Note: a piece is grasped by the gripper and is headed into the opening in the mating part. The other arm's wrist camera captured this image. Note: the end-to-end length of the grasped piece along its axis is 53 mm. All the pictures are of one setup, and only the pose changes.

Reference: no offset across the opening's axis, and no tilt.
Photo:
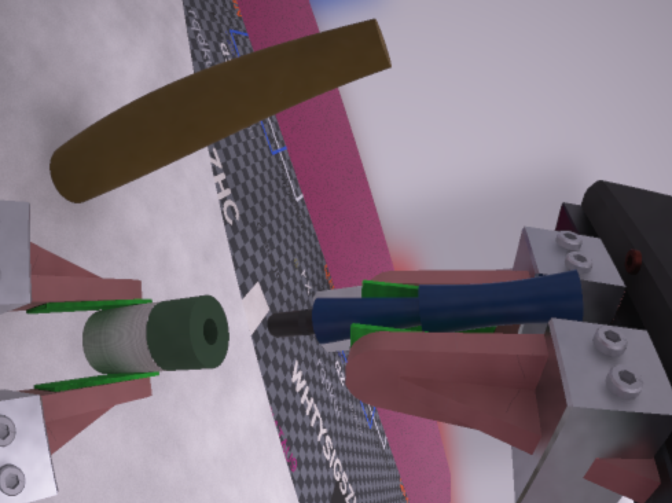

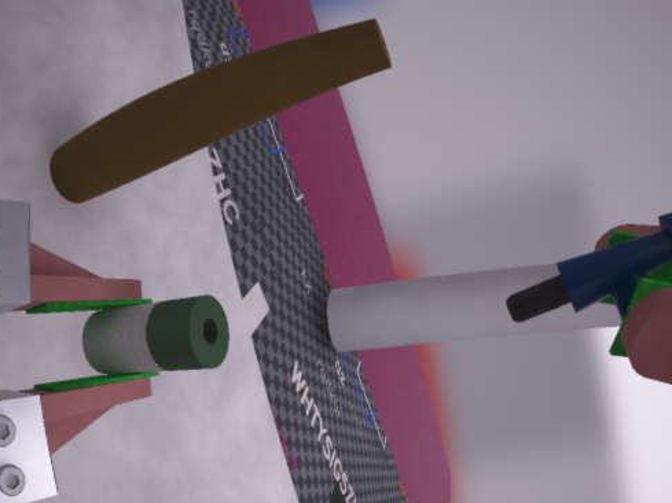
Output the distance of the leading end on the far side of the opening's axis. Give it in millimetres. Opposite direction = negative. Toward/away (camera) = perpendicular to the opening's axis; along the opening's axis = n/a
-3.8

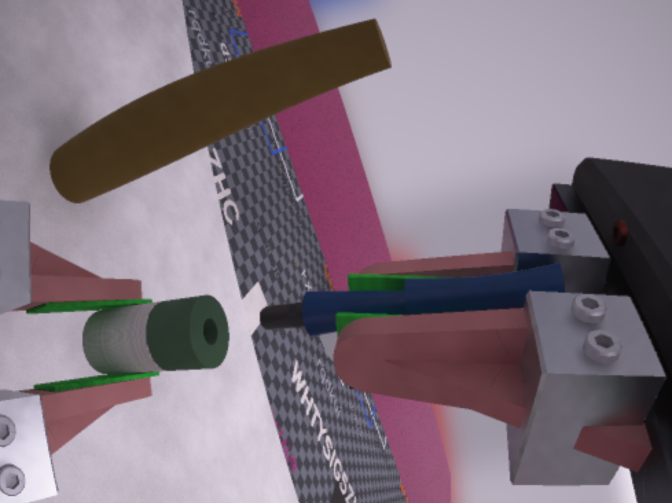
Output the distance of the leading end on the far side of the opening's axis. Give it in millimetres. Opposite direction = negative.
+1.9
